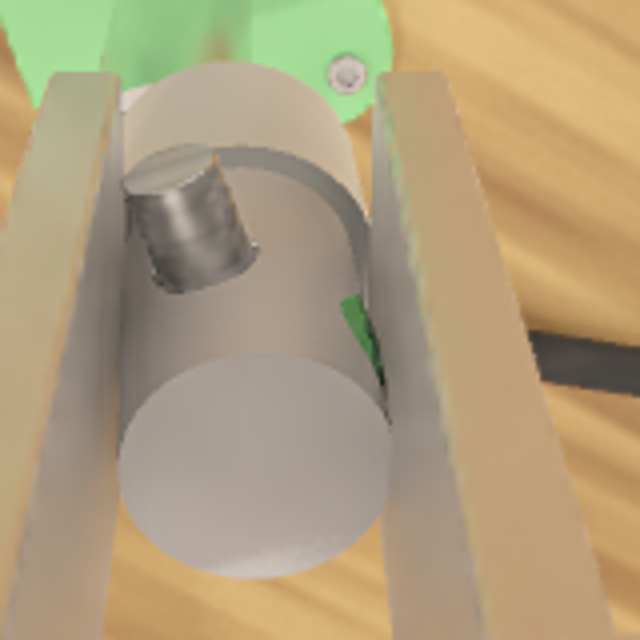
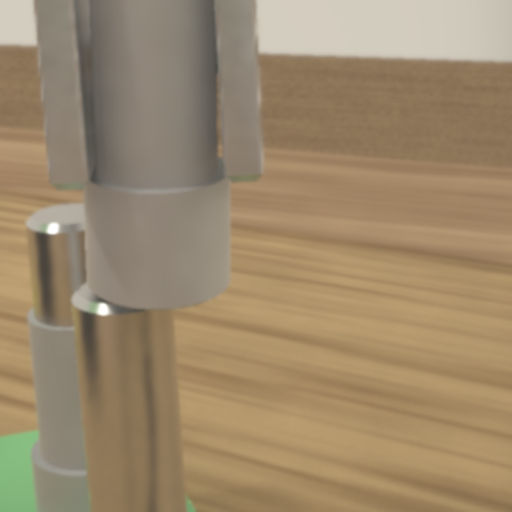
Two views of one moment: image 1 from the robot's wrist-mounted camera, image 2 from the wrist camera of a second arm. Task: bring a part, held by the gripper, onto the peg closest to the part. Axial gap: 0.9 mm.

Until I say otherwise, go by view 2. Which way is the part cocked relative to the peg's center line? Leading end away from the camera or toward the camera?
Away

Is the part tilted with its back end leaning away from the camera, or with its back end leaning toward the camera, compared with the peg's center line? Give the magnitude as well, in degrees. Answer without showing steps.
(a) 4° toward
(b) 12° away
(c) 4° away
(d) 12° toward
a

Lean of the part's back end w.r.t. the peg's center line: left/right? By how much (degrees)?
3° right

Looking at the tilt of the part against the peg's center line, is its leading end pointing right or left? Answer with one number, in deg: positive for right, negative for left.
-3
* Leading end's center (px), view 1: (229, 175)
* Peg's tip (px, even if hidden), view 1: (163, 171)
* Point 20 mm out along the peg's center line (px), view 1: (148, 288)
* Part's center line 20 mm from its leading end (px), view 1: (242, 312)
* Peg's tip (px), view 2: (121, 288)
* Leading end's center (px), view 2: (158, 280)
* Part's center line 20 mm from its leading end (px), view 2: (155, 125)
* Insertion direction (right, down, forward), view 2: [0.07, 0.97, 0.23]
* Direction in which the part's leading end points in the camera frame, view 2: [0.03, 0.95, 0.30]
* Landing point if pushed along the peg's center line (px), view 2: (159, 286)
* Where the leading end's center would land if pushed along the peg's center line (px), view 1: (229, 170)
